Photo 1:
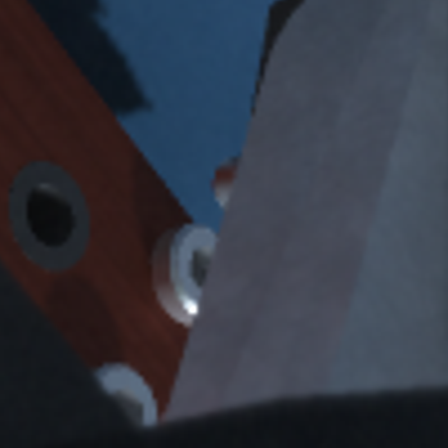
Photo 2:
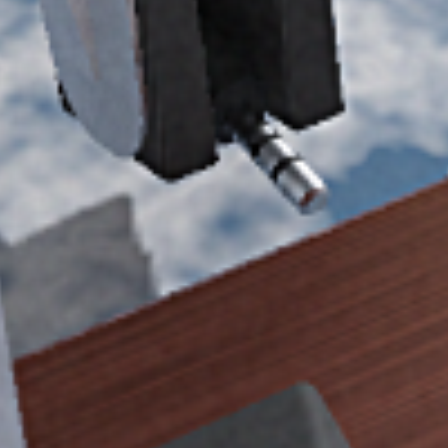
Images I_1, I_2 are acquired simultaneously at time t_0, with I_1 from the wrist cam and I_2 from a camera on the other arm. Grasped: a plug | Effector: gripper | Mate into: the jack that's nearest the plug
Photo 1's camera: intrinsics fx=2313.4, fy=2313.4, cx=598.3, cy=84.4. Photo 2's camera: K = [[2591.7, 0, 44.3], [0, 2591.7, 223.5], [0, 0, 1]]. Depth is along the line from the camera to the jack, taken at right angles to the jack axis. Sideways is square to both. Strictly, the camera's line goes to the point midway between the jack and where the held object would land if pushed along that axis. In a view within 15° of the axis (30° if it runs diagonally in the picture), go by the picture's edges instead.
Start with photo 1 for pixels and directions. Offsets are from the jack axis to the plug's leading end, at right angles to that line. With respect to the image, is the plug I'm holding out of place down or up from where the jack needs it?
down

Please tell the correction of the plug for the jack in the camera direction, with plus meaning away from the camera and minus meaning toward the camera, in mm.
-2.1 mm

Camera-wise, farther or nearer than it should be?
Farther

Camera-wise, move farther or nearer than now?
Nearer
